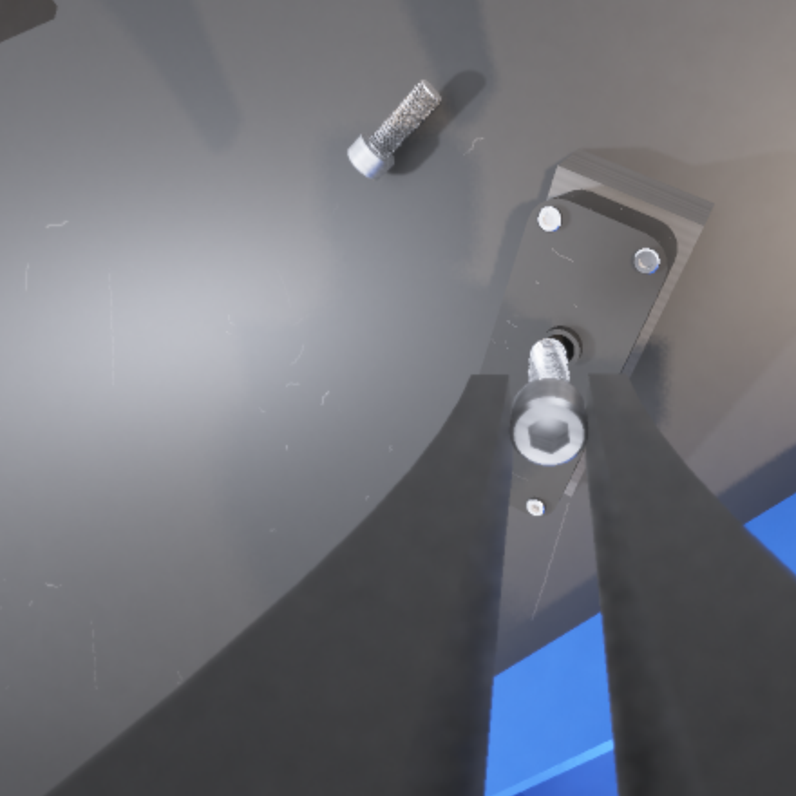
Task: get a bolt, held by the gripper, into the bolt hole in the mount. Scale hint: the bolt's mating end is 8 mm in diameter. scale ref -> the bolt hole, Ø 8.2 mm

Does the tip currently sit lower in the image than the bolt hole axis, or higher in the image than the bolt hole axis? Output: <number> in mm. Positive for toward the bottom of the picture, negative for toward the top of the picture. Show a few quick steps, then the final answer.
Tip at x=548, y=355, bolt hole at x=559, y=349
Gap along the axis ≈ 22.5 mm
Pushed straight in, it lands at x=578, y=321
Its miss has a component of 30.3 px toward the top of the picture
Scale that way ≈ 3.67 px/mm
Offset = 30.3 / 3.67 = 8.3 mm
Final answer: -8.3
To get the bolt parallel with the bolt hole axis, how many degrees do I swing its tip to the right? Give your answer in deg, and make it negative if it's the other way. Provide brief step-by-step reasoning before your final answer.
Tip at x=548, y=355
30 mm back along its center line: x=548, y=426
If it were straight, that would be at x=488, y=424
The difference has a component of 57.9 px to the right
At about 5.84 px/mm, that's 57.9 / 5.84 = 9.9 mm
Its back end leans asin(9.9 / 30) = 19° that way, so its tip points to the left
Final answer: 19
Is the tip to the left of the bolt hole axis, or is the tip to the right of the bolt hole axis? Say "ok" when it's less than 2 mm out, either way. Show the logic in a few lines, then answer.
Tip at x=548, y=355, bolt hole at x=559, y=349
Gap along the axis ≈ 22.5 mm
Pushed straight in, it lands at x=578, y=321
Its miss has a component of 18.0 px to the right
Scale that way ≈ 3.8 px/mm
Offset = 18.0 / 3.8 = 4.7 mm
Final answer: right
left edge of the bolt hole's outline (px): x=544, y=347
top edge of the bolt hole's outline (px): x=559, y=334
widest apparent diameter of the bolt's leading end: 36 px
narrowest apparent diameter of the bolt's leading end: 33 px
